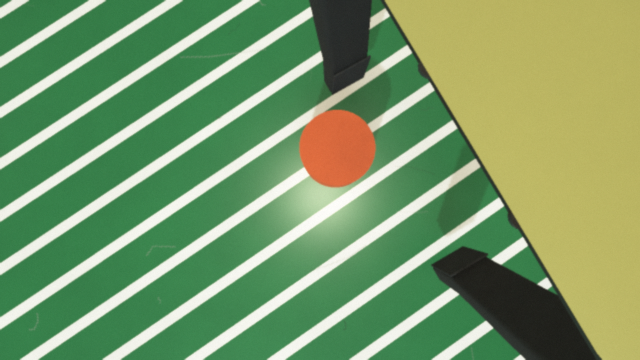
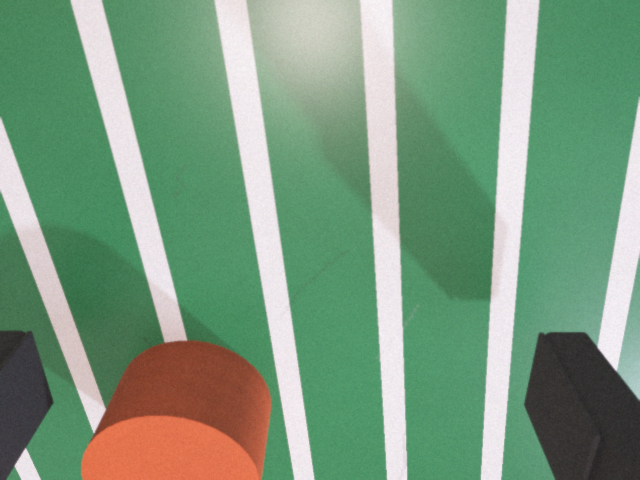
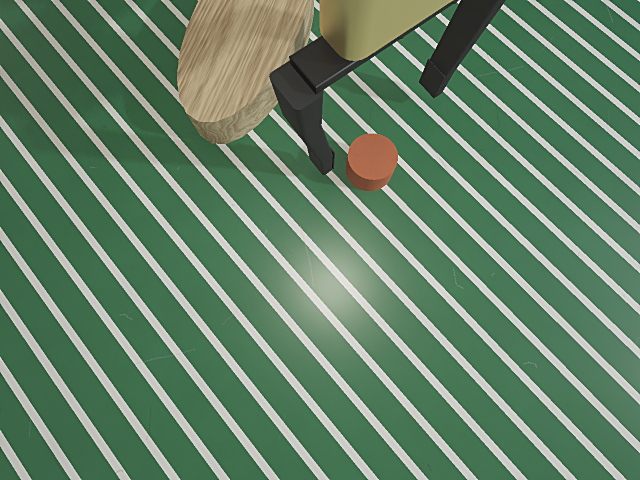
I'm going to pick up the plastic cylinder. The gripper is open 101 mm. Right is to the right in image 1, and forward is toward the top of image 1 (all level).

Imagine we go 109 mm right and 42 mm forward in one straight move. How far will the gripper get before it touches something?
About 61 mm
